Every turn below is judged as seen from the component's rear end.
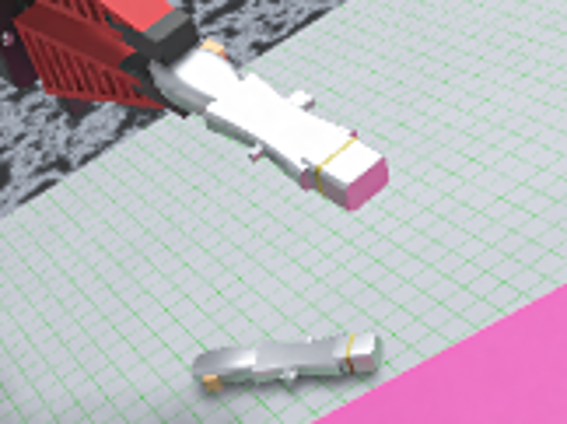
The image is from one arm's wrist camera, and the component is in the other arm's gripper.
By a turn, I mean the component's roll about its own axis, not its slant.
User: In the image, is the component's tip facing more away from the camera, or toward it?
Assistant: toward
